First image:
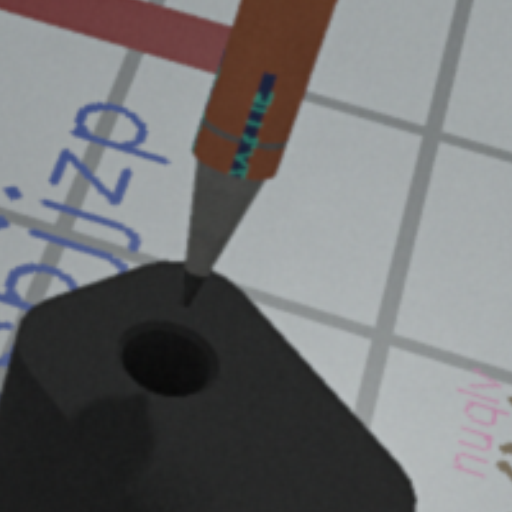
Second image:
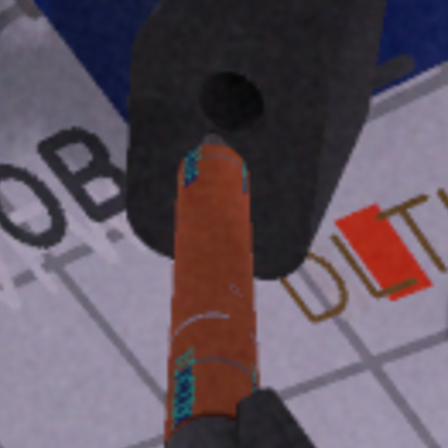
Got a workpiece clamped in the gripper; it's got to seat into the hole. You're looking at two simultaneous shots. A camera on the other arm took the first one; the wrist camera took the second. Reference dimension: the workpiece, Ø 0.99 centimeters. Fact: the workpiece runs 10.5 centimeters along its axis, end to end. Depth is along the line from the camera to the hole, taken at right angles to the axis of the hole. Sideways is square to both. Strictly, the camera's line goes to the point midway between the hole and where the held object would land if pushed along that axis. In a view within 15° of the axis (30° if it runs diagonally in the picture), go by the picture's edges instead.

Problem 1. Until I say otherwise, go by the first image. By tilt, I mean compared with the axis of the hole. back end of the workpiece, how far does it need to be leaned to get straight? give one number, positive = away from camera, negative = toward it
-21°

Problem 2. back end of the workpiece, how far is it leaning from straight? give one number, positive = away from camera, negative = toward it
+21°
